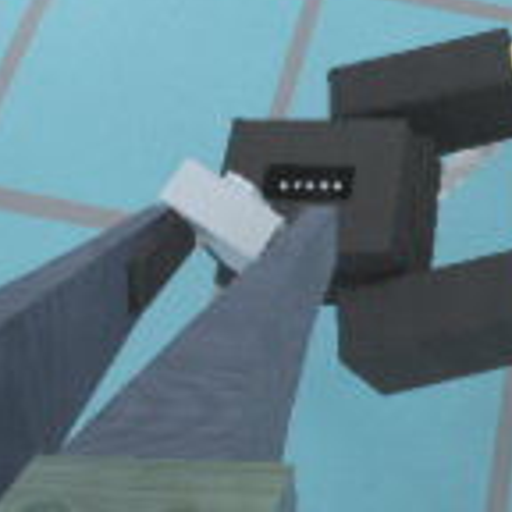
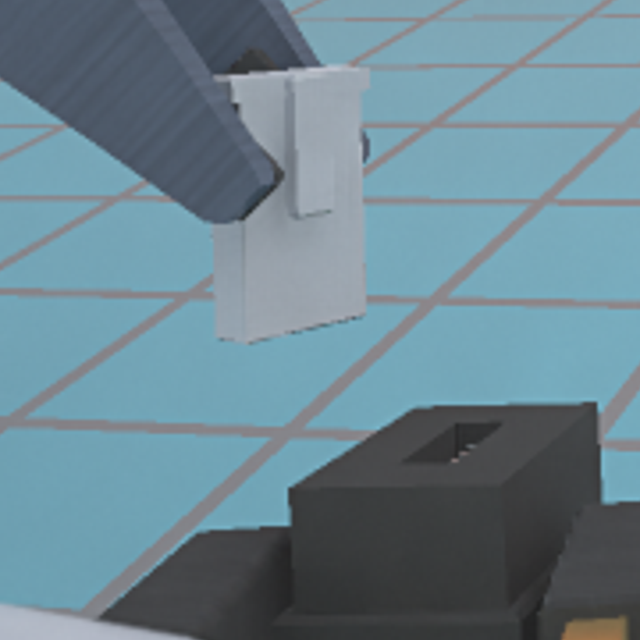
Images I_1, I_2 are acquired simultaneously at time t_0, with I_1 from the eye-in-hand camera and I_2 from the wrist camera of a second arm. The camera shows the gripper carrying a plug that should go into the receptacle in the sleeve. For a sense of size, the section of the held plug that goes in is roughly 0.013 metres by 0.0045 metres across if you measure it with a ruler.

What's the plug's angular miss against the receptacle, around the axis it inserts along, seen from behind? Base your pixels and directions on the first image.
27 degrees clockwise
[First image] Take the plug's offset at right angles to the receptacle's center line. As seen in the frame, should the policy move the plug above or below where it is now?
Above
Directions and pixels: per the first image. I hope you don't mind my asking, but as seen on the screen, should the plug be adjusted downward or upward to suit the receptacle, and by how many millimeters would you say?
Upward, 14 mm
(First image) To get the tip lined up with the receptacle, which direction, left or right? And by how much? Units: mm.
0 mm
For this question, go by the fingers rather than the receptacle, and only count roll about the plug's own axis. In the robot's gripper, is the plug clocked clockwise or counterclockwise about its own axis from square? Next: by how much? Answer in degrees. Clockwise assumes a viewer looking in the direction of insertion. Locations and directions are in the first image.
27° clockwise
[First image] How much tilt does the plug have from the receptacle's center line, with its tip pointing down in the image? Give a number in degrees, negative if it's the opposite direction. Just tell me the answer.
2
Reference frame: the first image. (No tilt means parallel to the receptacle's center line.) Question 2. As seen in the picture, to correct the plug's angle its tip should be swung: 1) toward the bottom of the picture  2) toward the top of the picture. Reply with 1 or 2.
2
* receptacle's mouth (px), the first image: [307, 182]
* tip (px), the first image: [270, 269]
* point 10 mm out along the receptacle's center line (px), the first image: [289, 157]
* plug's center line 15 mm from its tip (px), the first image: [238, 230]
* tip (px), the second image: [293, 328]
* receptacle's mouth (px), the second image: [454, 442]
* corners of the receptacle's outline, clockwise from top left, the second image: [397, 464], [456, 422], [507, 421], [453, 463]
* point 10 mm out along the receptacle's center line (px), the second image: [448, 329]
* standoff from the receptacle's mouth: 11 mm
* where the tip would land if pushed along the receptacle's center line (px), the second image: [299, 446]
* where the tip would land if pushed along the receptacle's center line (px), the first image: [291, 291]
